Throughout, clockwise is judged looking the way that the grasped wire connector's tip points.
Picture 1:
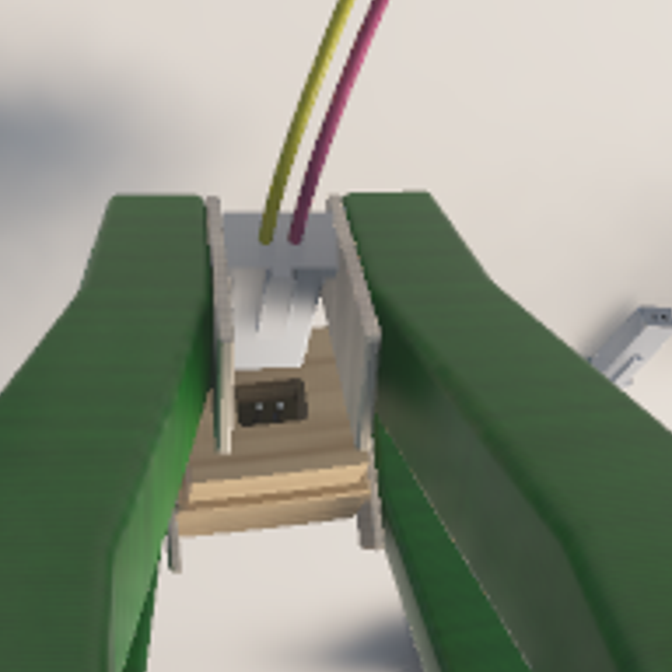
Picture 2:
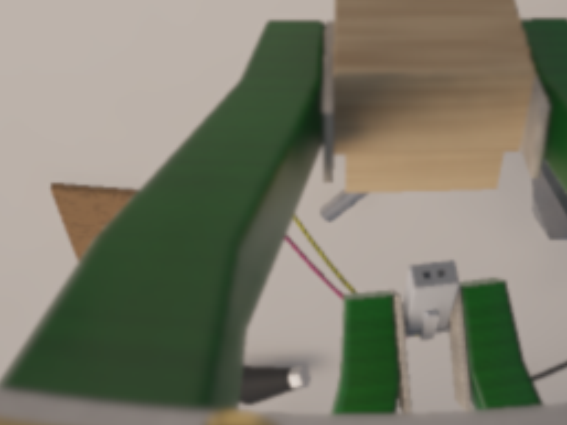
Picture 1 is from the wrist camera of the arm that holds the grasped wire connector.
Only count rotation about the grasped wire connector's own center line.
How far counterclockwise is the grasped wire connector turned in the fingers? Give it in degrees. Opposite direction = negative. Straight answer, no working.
0
